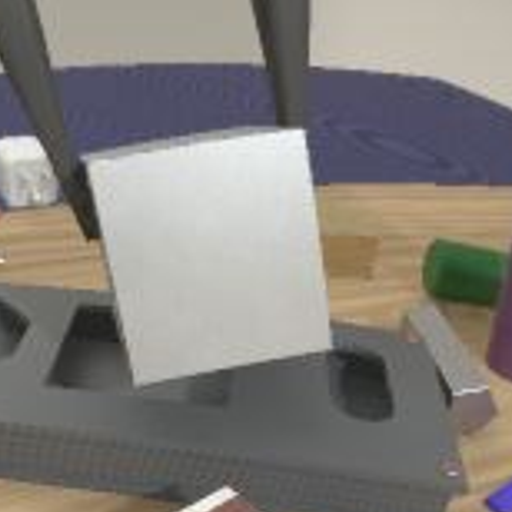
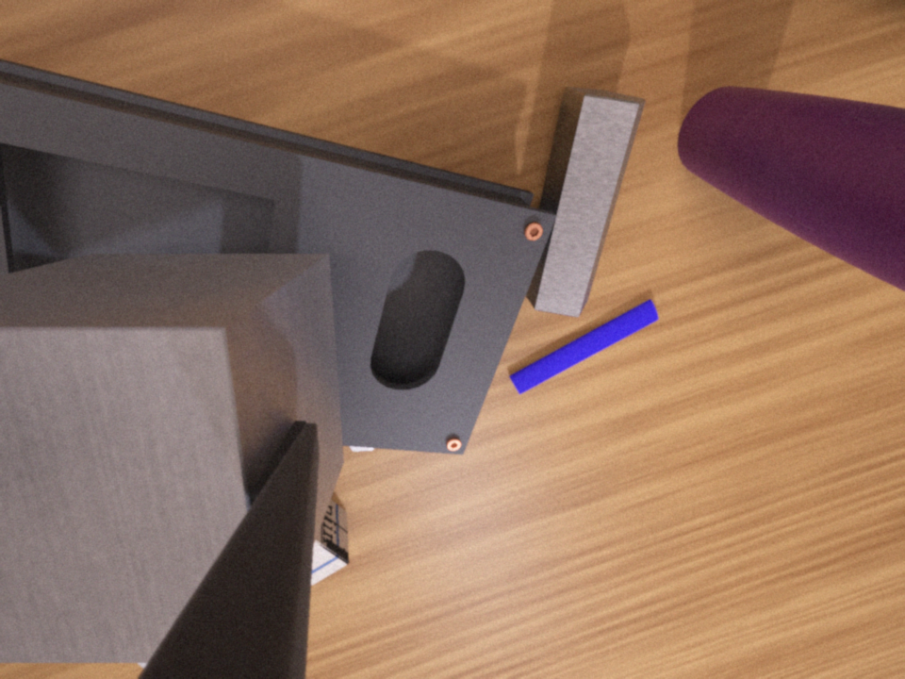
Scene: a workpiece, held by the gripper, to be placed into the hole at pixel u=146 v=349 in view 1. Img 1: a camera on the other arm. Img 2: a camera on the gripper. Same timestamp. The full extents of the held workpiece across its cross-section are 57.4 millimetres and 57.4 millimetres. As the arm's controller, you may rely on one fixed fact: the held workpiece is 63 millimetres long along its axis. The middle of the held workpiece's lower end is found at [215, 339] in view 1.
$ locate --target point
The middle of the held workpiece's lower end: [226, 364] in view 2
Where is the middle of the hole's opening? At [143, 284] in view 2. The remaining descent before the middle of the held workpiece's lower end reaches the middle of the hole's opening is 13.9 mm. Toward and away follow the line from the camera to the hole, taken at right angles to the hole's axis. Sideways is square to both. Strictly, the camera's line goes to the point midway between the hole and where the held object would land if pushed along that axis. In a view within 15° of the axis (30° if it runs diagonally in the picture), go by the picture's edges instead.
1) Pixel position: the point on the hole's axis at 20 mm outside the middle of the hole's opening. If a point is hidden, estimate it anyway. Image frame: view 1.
[149, 297]
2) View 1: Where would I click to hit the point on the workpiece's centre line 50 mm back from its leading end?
[187, 183]
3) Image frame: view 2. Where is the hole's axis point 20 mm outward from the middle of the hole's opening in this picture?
[118, 323]
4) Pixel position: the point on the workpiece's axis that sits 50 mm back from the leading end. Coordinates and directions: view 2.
[108, 467]
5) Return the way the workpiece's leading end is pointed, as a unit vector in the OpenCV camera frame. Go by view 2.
[0.00, -0.31, 0.95]
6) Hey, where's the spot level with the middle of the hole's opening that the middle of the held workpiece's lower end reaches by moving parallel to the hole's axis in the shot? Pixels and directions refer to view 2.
[234, 336]
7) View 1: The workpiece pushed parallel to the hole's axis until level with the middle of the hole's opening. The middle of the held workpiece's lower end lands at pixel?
[211, 376]
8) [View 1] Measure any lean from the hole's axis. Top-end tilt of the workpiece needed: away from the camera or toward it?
The top end needs tilting 12° toward the camera.
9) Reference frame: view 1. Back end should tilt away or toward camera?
toward
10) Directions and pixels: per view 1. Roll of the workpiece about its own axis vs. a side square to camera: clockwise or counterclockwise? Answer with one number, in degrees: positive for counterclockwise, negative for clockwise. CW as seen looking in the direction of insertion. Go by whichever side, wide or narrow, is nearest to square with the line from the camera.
9
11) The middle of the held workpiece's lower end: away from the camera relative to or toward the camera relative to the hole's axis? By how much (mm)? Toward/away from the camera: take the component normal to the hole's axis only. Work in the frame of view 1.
Toward, 13 mm
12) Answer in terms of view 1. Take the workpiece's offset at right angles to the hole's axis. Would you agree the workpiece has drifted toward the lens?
Yes
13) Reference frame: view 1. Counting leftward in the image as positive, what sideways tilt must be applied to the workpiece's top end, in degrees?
-14°
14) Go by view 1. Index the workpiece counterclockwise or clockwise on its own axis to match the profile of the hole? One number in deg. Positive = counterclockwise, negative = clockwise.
-15
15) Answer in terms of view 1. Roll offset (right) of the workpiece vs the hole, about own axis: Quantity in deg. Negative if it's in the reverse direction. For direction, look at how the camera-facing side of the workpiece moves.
15
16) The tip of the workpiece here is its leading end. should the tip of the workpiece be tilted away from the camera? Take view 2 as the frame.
no
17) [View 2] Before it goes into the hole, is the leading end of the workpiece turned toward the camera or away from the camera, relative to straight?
away
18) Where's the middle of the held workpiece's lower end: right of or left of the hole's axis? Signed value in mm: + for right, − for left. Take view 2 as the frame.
25
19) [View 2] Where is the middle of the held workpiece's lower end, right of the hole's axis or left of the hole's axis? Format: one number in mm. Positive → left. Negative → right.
-25
